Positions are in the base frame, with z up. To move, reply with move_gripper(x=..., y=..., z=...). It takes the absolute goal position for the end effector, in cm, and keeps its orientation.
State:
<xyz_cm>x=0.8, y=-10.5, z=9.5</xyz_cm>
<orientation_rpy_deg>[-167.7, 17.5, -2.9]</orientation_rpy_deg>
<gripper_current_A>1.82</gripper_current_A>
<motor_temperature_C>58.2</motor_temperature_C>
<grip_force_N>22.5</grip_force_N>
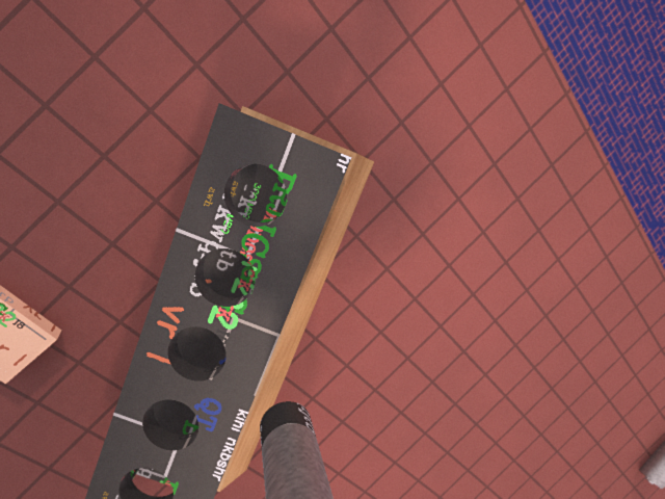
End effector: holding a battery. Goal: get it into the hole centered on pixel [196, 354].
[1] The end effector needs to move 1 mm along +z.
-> move_gripper(x=0.8, y=-10.5, z=9.6)
